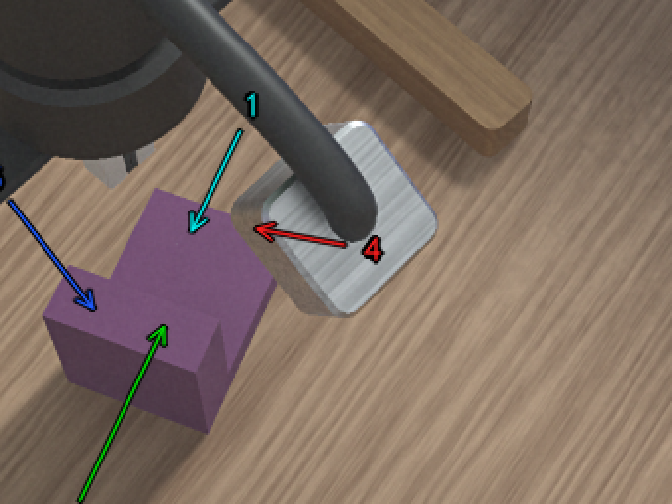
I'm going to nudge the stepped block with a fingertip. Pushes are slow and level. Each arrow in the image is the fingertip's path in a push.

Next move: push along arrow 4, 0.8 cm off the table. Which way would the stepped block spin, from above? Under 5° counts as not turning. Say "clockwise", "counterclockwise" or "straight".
counterclockwise
